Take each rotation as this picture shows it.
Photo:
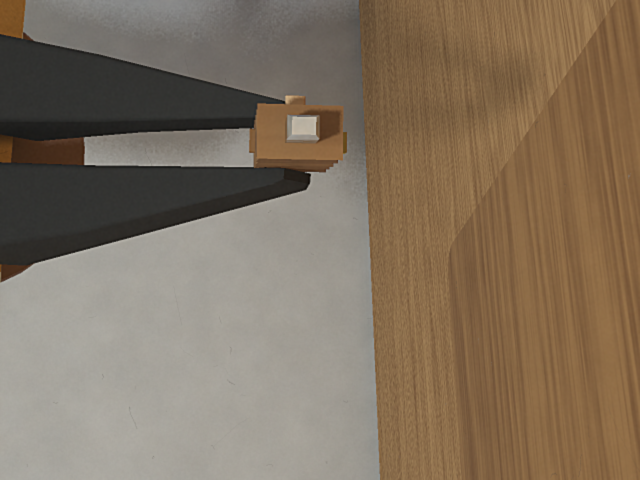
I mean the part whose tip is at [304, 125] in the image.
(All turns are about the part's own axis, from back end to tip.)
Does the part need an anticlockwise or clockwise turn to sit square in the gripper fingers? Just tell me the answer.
clockwise

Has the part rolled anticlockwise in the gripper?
yes
